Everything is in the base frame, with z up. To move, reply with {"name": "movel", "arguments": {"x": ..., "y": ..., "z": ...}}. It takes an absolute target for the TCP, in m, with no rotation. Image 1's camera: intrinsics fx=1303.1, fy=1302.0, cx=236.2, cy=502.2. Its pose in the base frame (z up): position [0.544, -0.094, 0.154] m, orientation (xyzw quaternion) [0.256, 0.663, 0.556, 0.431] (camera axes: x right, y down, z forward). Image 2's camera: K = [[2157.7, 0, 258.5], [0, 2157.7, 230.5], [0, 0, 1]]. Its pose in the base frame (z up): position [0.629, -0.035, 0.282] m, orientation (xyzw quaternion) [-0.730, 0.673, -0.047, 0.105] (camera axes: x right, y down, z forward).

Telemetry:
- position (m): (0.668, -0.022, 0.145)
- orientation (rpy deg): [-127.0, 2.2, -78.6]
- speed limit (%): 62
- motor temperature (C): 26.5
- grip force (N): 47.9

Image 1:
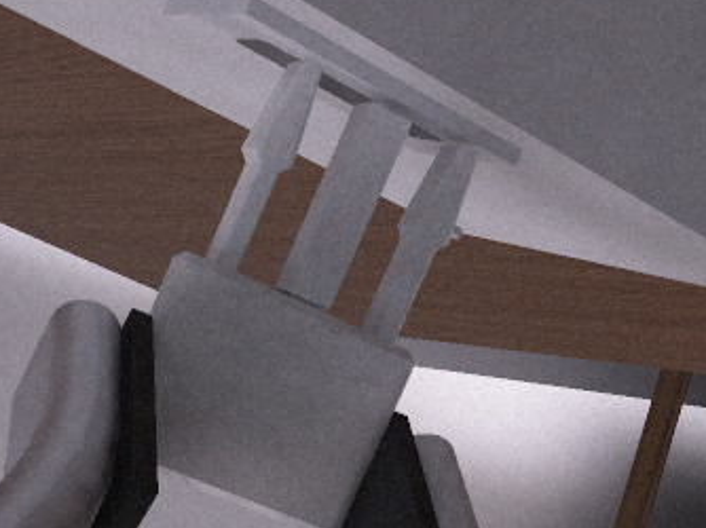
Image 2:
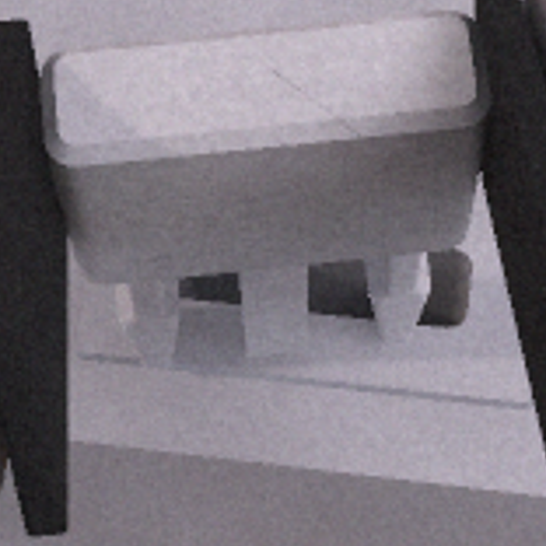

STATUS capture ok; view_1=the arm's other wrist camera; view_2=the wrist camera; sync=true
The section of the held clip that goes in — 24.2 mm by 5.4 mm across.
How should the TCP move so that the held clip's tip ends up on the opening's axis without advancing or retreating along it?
{"name": "movel", "arguments": {"x": 0.673, "y": -0.025, "z": 0.144}}
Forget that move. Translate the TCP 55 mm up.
{"name": "movel", "arguments": {"x": 0.668, "y": -0.022, "z": 0.200}}
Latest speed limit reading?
62%
